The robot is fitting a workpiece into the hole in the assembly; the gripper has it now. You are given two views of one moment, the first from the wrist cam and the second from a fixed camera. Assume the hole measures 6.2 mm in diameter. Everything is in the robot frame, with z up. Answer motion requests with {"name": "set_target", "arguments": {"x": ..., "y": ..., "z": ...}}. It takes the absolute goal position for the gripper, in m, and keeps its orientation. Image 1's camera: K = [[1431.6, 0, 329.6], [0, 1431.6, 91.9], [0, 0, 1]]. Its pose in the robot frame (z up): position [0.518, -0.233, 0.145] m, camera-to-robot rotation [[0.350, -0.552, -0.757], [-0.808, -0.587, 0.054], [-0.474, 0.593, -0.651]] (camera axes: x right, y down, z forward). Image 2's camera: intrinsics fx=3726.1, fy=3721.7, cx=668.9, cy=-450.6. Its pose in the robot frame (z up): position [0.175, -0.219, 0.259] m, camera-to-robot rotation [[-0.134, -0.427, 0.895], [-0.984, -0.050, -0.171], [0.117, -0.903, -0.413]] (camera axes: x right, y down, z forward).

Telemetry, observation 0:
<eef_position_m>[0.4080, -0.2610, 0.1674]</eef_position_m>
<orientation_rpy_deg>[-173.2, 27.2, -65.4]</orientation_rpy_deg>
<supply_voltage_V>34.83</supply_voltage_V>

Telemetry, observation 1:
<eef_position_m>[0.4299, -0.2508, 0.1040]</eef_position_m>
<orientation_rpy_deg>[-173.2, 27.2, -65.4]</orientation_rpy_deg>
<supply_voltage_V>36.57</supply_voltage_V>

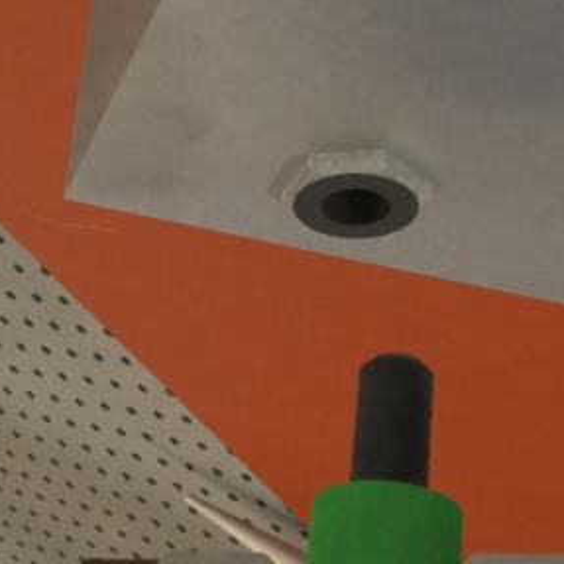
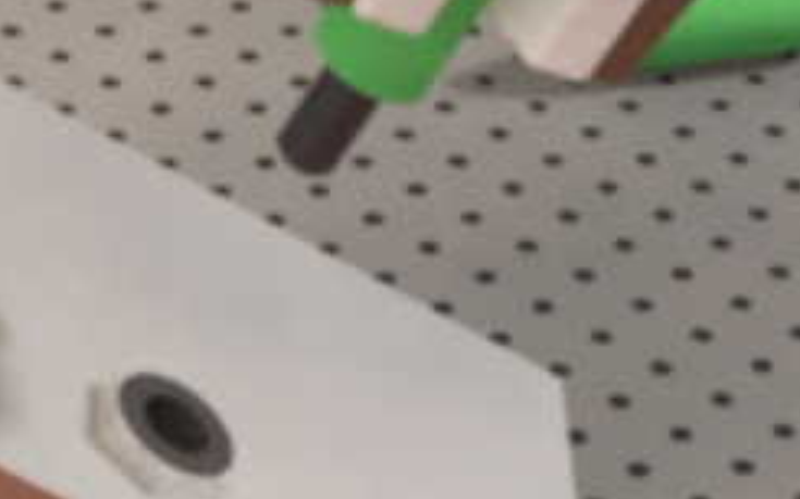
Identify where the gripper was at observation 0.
[0.4080, -0.2610, 0.1674]
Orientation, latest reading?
[-173.2, 27.2, -65.4]
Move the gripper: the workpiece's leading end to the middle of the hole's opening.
{"name": "set_target", "arguments": {"x": 0.4188, "y": -0.2417, "z": 0.0859}}
